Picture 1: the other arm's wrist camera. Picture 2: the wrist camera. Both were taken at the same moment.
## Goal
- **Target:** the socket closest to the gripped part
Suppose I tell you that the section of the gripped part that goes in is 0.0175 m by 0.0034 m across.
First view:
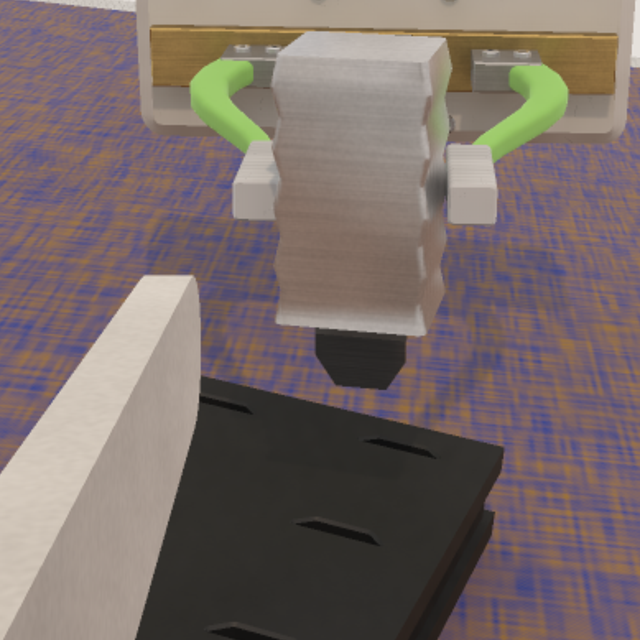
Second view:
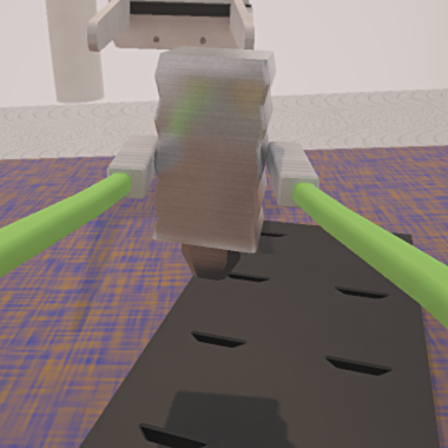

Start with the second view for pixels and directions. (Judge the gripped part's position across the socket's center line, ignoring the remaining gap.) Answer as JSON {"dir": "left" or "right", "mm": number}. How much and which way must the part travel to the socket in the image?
{"dir": "right", "mm": 1.7}
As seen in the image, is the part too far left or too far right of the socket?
Too far left
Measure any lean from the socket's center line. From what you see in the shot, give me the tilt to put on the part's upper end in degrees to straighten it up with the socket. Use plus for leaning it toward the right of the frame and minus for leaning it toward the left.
-5°
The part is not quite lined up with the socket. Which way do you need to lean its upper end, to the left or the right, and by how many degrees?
To the left, 5°
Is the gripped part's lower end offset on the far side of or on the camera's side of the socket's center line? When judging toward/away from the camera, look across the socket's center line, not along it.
camera's side
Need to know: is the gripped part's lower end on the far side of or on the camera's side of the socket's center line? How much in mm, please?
7.5 mm to the camera's side
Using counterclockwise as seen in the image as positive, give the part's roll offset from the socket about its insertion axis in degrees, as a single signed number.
7
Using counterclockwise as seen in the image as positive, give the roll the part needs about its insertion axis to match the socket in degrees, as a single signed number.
-7
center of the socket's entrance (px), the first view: (339, 528)
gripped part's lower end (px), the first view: (361, 385)
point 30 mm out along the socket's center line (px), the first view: (354, 388)
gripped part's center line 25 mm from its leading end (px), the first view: (362, 262)
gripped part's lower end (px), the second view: (208, 277)
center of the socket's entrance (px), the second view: (216, 340)
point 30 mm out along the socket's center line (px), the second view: (213, 256)
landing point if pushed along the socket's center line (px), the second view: (212, 355)
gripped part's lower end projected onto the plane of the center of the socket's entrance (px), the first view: (348, 510)
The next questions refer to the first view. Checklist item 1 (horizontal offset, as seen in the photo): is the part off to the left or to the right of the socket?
Right
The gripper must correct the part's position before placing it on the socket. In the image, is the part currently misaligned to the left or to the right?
To the right
